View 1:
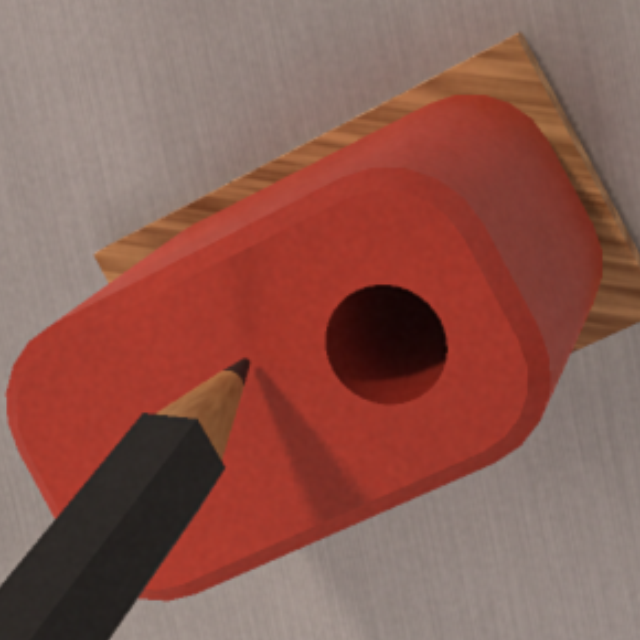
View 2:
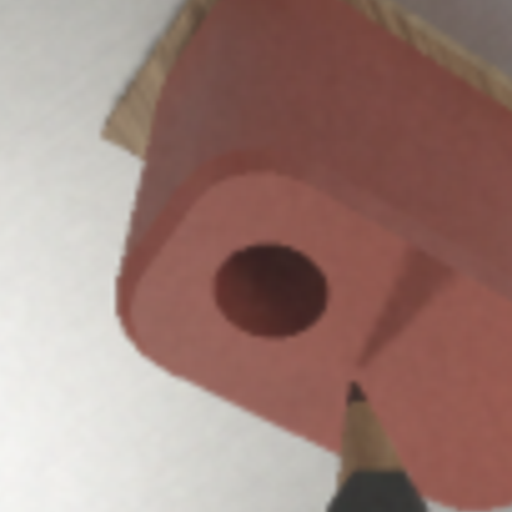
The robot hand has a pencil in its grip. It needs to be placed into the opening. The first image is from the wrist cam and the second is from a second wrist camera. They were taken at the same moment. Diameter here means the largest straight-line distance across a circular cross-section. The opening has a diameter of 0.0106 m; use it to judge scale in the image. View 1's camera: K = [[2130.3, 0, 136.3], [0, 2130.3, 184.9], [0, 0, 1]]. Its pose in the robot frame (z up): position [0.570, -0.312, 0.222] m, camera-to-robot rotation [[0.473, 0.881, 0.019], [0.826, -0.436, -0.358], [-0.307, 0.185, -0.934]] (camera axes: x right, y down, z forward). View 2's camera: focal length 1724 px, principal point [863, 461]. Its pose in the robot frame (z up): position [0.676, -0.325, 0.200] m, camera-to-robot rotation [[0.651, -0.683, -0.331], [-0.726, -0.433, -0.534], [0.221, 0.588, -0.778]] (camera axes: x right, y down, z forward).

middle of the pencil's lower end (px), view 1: [245, 362]
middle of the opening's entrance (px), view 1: [385, 344]
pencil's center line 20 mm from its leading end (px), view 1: [175, 455]
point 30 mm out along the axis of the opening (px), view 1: [303, 450]
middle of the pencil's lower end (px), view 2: [353, 384]
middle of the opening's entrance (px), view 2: [271, 291]
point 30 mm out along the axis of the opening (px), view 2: [254, 477]
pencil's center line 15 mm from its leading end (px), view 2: [369, 467]
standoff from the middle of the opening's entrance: 1 mm
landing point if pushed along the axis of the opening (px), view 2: [353, 376]
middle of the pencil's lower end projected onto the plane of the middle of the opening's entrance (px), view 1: [249, 358]
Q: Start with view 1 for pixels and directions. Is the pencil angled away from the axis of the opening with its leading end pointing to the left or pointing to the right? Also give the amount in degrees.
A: 1 degree right
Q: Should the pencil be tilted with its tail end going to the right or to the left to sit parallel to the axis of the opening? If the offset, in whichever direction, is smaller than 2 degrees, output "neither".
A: neither
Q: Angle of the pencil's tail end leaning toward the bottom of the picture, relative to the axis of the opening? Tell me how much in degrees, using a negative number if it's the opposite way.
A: 6
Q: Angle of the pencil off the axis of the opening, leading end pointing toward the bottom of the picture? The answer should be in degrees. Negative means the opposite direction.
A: -6
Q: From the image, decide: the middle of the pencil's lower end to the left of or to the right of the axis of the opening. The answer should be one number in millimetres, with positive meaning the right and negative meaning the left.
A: -12
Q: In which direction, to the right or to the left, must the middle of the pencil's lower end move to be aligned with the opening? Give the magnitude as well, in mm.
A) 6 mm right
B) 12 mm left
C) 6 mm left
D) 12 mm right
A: D
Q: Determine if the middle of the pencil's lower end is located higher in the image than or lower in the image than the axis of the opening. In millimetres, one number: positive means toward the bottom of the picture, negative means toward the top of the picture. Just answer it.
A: 2
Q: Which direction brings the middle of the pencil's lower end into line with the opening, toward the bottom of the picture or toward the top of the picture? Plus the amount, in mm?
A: 2 mm up
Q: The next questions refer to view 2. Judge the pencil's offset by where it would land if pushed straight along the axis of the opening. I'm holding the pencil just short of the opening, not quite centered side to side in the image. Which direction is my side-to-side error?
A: Rightward.
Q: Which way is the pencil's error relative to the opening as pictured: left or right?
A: Right
